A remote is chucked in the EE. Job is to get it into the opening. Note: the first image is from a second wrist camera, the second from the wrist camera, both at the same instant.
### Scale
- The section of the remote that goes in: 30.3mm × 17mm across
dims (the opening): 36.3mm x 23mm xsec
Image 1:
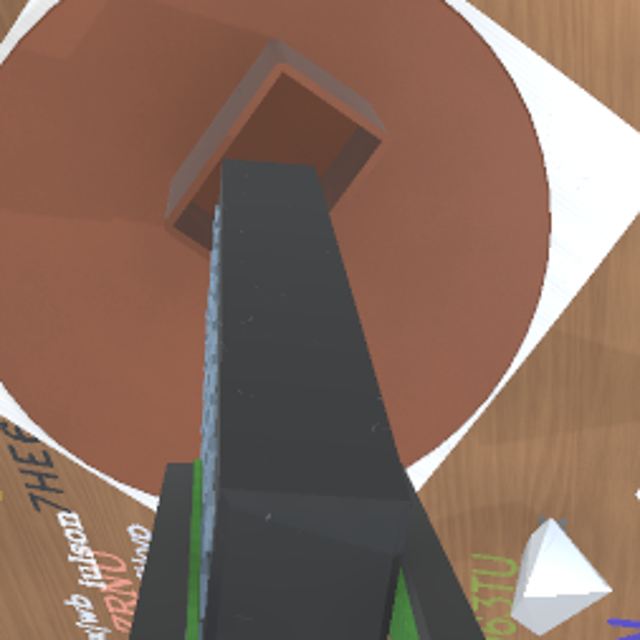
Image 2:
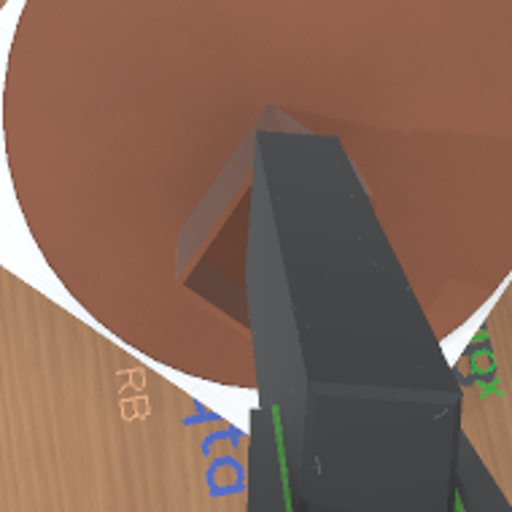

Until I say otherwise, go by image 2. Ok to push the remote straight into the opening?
No. Turn the remote 30° clockwise, as seen from its rear end. Move the remote 5 mm left and 9 mm farther from the camera. Then guide it straight in.
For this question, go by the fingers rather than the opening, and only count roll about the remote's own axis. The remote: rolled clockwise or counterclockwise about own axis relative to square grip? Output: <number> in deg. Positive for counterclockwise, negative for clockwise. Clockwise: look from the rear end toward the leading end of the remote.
-4
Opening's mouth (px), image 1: x=276, y=183
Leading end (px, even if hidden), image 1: x=261, y=239
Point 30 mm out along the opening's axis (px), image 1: x=283, y=226
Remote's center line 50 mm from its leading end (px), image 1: x=269, y=331
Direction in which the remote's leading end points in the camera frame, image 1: [0.03, -0.27, 0.96]
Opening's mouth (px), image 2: x=275, y=244
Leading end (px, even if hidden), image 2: x=291, y=204
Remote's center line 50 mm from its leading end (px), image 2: x=311, y=281
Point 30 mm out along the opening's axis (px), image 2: x=284, y=290
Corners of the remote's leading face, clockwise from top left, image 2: x=260, y=134, x=331, y=140, x=321, y=275, x=250, y=269
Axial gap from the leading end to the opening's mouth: 5 mm
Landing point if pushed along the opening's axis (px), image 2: x=289, y=199
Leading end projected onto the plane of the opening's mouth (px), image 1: x=260, y=232
